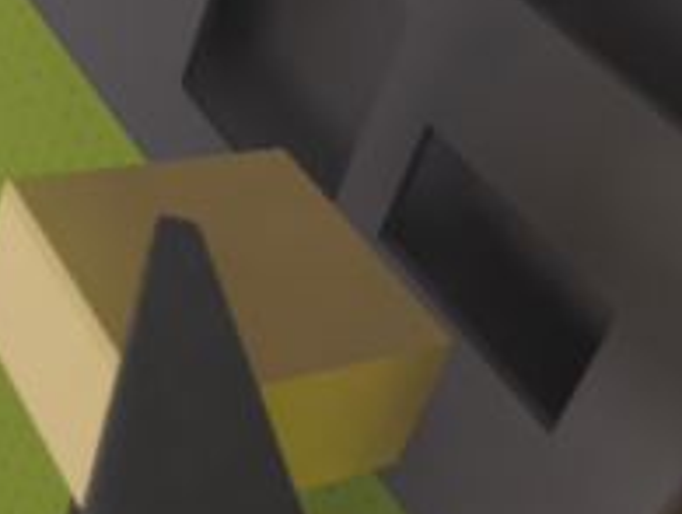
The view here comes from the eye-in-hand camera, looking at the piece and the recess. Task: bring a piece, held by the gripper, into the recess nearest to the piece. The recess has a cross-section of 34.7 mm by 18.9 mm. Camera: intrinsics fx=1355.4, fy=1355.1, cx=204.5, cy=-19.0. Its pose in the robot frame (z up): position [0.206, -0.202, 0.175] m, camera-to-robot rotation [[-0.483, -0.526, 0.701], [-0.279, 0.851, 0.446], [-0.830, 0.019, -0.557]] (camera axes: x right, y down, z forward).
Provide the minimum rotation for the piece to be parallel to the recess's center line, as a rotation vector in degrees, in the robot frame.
[0, 0, 0]
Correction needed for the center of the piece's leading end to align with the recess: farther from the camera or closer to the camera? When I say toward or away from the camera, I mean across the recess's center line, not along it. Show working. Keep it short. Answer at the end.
Leading end at (342, 296), recess at (485, 271)
Gap along the axis ≈ 17.4 mm
Pushed straight in, it lands at (451, 275)
Its miss has a component of 34.5 px farther from the camera
Scale that way ≈ 5.69 px/mm
Offset = 34.5 / 5.69 = 6.1 mm
Answer: closer
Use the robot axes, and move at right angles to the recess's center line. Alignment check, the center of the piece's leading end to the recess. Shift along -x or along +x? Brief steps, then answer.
Move down in the image ≈ 0.3 mm, along [-0.76, 0.65, 0.00]
Move farther from the camera ≈ -6.1 mm, along [0.65, 0.76, 0.00]
x: 0.3 × -0.76 + -6.1 × 0.65 = -4.2 mm
Answer: -x
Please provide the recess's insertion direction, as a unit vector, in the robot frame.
[0.00, 0.00, -1.00]
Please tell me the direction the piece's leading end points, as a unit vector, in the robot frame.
[0.00, 0.00, -1.00]
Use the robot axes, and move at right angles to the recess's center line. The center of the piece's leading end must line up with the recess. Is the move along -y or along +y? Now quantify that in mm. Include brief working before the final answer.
Move down in the image ≈ 0.3 mm, along [-0.76, 0.65, 0.00]
Move farther from the camera ≈ -6.1 mm, along [0.65, 0.76, 0.00]
y: 0.3 × 0.65 + -6.1 × 0.76 = -4.4 mm
Answer: -y, 4.4 mm
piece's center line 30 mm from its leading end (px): (120, 339)
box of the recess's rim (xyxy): [376, 121, 619, 436]
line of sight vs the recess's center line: 46 deg
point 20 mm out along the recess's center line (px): (358, 295)
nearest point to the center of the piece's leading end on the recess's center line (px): (375, 292)
